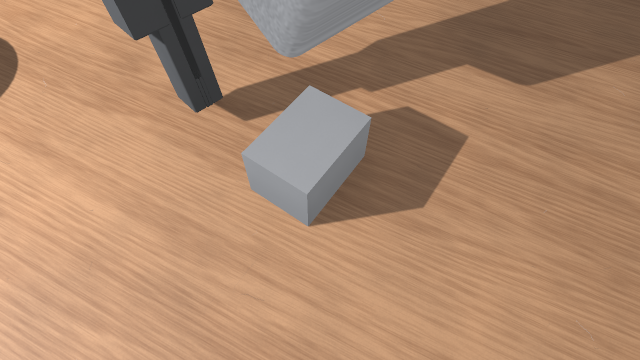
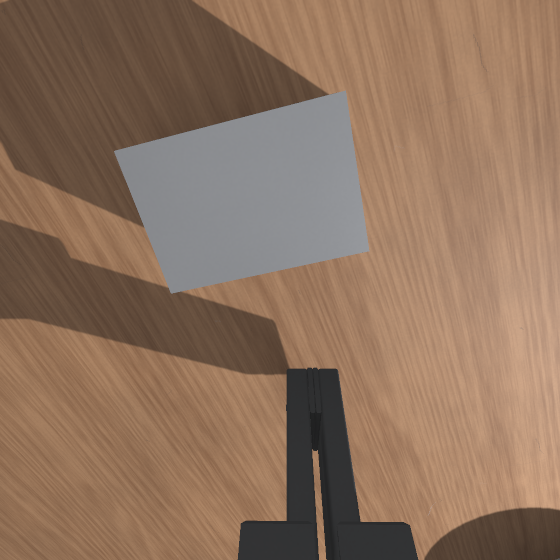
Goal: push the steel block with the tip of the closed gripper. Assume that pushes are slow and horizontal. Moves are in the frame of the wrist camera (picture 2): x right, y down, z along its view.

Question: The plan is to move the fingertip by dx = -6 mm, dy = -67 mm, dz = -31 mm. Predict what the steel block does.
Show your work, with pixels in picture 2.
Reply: The push goes from (310, 387) to (298, 174).
In picture 2, it goes mostly up.
The center of mass is at (253, 190).
The push's line passes right of the center of mass.
Pushing up, right of the center of mass, turns it counterclockwise.
Answer: It slides, and turns counterclockwise by about 35° (seen from above).
